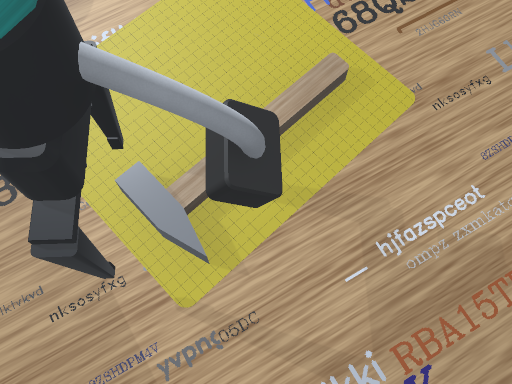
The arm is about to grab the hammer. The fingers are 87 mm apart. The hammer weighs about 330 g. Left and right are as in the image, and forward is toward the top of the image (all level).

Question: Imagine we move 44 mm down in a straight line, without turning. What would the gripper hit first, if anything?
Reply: The table
